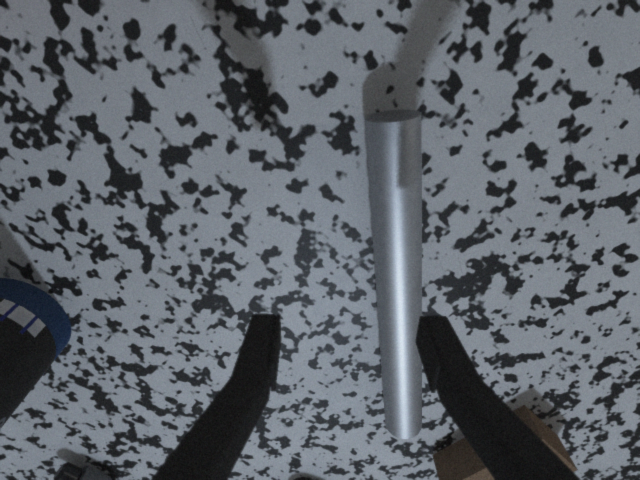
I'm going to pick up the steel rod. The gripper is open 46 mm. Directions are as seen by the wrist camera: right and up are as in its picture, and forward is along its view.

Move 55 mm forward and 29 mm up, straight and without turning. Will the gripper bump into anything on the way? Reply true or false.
true

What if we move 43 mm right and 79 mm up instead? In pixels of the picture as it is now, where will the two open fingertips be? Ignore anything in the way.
(408, 91) and (543, 93)

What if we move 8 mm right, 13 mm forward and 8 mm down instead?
(306, 341) and (430, 343)

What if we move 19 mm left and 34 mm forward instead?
(245, 309) and (353, 310)

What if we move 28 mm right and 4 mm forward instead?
(363, 324) and (495, 326)
